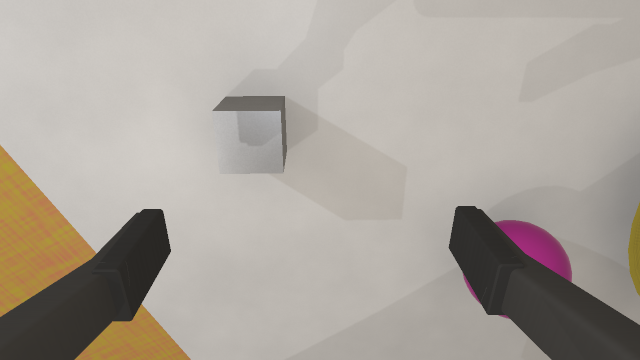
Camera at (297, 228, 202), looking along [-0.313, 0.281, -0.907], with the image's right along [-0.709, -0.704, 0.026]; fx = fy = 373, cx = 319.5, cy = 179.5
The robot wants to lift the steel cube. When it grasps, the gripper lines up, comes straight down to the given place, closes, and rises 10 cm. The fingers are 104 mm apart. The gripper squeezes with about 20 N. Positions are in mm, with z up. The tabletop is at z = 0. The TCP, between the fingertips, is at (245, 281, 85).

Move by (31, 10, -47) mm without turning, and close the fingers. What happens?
The fingers miss it, and close on air.

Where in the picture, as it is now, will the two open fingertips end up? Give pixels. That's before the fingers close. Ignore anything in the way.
(134, 148) and (360, 146)

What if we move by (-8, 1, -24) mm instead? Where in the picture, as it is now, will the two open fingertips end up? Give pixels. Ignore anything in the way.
(202, 213) and (442, 210)

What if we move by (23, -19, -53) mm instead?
(189, 113) and (414, 112)
